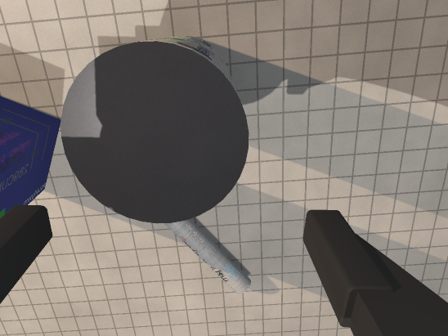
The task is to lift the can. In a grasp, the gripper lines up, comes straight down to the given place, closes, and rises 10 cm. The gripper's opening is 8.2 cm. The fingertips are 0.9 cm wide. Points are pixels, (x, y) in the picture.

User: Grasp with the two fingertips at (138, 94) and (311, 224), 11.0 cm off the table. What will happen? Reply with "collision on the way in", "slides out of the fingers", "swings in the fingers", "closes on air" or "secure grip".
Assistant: collision on the way in
